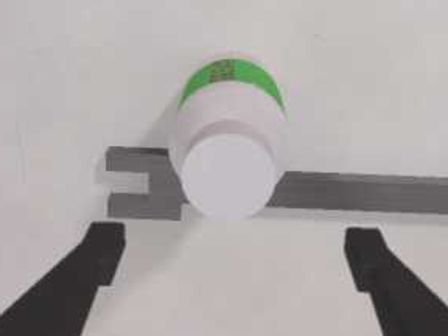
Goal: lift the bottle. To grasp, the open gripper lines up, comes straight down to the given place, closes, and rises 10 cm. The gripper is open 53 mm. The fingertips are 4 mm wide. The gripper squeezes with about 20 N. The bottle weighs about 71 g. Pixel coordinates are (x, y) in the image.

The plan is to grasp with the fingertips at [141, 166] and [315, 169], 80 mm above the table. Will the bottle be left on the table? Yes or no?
No
